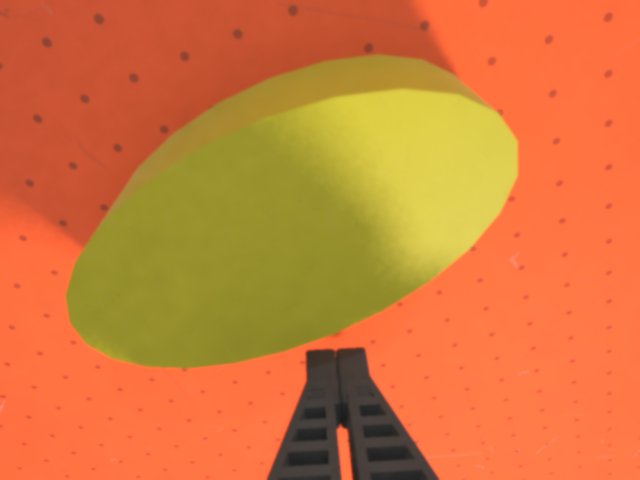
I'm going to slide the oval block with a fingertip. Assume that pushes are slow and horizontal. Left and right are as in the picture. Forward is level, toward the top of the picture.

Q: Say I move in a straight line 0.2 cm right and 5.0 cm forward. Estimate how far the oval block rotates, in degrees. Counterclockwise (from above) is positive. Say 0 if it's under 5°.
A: 14

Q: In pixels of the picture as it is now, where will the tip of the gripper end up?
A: [345, 229]

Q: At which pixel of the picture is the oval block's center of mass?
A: [277, 222]

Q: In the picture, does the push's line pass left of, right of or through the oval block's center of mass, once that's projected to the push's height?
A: Right of it

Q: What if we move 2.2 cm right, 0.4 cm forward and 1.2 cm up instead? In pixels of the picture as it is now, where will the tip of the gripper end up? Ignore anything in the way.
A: [414, 379]
